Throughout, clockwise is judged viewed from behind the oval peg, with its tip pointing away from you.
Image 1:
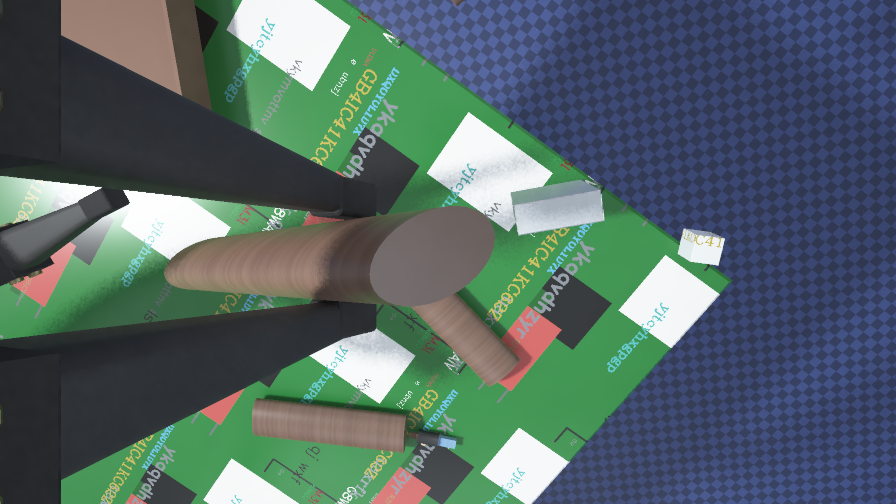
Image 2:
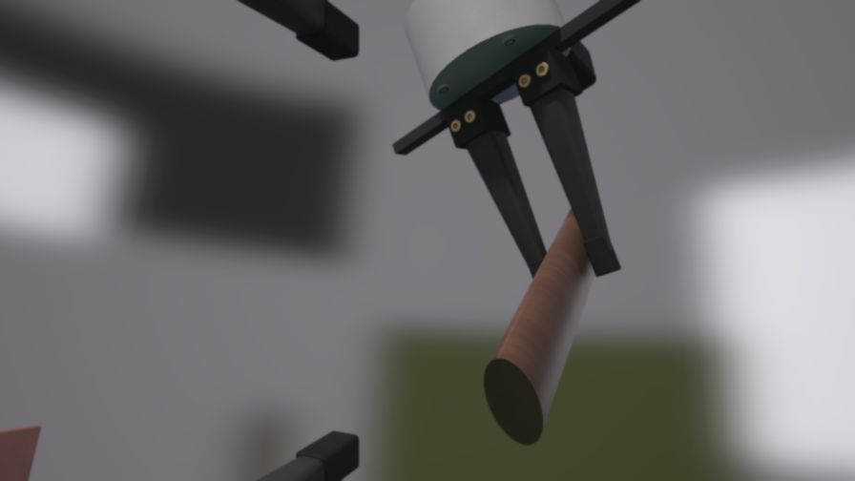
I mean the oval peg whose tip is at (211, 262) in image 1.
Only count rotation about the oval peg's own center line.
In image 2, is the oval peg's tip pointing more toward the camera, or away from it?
toward
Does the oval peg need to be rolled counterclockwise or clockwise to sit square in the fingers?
clockwise
